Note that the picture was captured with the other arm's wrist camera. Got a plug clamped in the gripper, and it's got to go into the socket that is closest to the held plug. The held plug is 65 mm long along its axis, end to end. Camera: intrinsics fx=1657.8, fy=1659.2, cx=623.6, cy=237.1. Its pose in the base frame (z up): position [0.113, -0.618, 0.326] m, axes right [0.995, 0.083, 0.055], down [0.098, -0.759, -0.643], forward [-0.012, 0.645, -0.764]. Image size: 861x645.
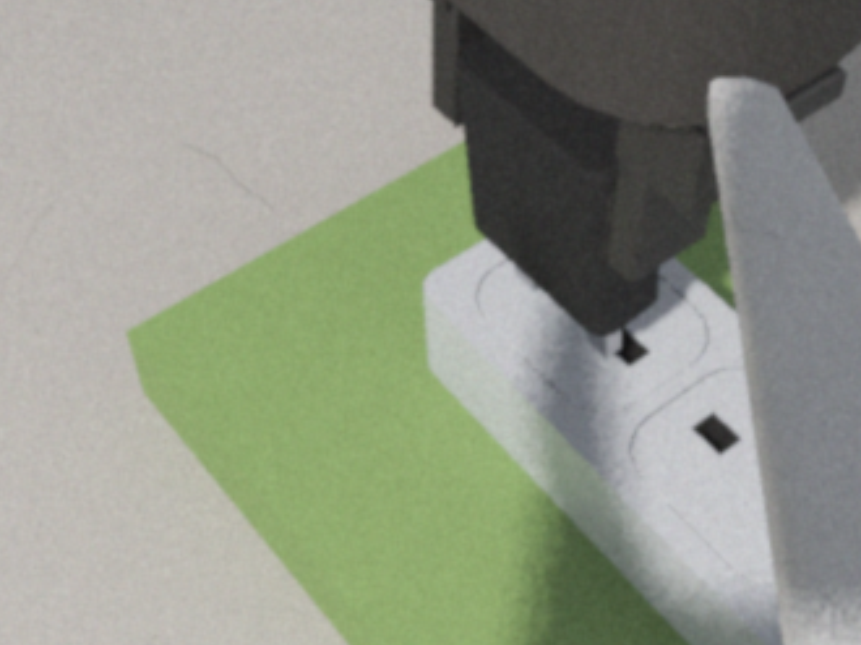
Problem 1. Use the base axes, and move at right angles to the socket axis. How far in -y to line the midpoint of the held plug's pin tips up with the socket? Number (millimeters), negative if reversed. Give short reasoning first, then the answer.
Move right ≈ 5.2 mm, along [1.00, 0.06, 0.00]
Move away from the camera ≈ 5.0 mm, along [-0.06, 1.00, 0.00]
y: 5.2 × 0.06 + 5.0 × 1.0 = 5.3 mm
Final answer: -5.3

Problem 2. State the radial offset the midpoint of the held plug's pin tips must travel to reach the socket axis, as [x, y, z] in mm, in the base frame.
[4.9, 5.3, 0.0]

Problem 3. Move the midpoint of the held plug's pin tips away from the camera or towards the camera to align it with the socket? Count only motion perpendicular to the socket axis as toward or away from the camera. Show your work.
Lower end at (567, 311), socket at (591, 313)
Gap along the axis ≈ 6.8 mm
Pushed straight in, it lands at (566, 331)
Its miss has a component of 19.3 px towards the camera
Scale that way ≈ 3.84 px/mm
Offset = 19.3 / 3.84 = 5.0 mm
Final answer: Away

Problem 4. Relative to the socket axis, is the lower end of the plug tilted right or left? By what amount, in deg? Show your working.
Lower end at (567, 311)
50 mm back along its center line: (560, 151)
If it were straight, that would be at (574, 143)
The difference has a component of 13.9 px left
At about 5.54 px/mm, that's 13.9 / 5.54 = 2.5 mm
Its top leans asin(2.5 / 50) = 3° that way, so its lower end points right
Final answer: Right, 3 degrees

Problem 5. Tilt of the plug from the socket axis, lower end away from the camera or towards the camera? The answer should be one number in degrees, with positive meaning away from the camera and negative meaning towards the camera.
3

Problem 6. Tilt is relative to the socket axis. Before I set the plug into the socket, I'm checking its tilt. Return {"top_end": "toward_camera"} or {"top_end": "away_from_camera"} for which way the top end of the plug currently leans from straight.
{"top_end": "toward_camera"}
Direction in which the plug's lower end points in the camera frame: [0.00, 0.61, 0.79]
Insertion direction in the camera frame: [-0.05, 0.64, 0.76]
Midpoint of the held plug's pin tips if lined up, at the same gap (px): (593, 293)
